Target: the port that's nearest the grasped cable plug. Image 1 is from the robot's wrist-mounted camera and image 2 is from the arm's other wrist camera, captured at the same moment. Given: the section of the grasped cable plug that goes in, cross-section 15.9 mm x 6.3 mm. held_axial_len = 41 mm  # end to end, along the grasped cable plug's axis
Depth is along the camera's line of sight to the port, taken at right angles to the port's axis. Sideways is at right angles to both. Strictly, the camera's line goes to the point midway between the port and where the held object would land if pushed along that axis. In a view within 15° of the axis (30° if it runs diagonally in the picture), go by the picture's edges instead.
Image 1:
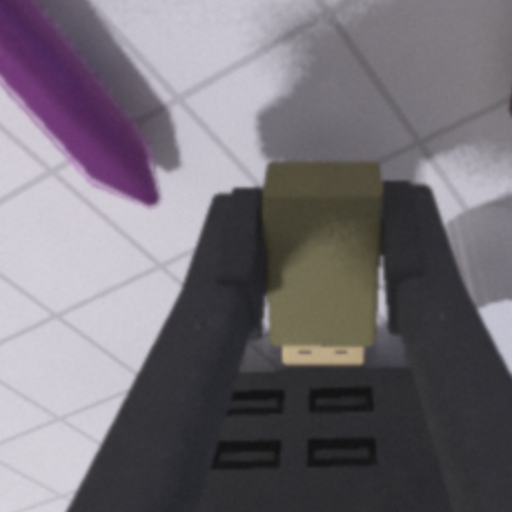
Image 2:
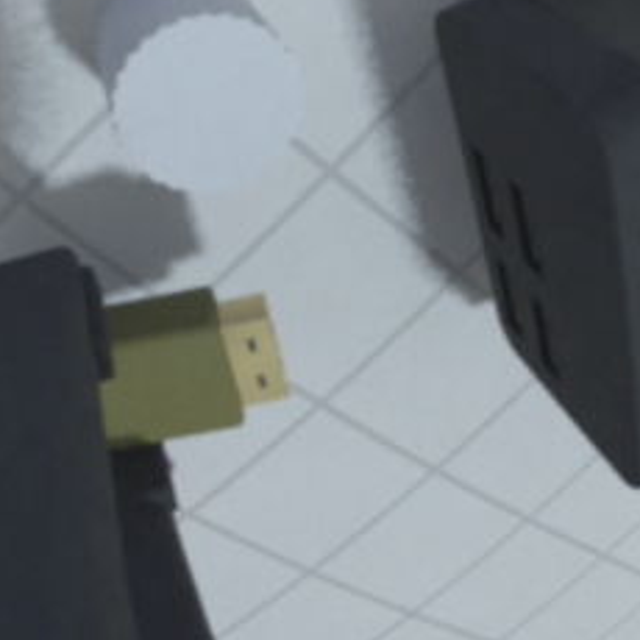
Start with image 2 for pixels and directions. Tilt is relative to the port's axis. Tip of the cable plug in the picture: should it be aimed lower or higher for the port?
higher

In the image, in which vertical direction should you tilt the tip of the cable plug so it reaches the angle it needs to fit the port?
Up

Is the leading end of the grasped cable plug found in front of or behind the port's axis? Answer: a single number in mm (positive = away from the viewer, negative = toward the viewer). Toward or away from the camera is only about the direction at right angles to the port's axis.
+1.2

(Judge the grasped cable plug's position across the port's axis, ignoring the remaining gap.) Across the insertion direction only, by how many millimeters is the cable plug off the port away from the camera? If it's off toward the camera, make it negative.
+1.2 mm

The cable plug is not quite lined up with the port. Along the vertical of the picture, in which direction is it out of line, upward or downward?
Downward

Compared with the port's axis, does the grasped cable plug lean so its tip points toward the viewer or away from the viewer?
Toward

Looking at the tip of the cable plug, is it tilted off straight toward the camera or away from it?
Toward
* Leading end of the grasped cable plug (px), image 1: (323, 351)
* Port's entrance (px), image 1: (341, 451)
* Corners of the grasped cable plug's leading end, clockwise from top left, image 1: (284, 339), (362, 339), (363, 364), (282, 364)
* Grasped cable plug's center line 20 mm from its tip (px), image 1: (323, 274)
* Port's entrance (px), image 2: (526, 230)
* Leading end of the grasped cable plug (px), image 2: (278, 345)
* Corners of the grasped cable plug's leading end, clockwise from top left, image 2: (264, 290), (286, 371), (291, 398), (269, 315)
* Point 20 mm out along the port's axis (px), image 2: (401, 286)
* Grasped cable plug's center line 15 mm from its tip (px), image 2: (173, 366)
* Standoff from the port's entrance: 39.0 mm
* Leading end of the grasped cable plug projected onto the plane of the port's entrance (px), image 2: (528, 240)
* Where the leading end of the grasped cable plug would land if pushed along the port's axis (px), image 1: (333, 452)
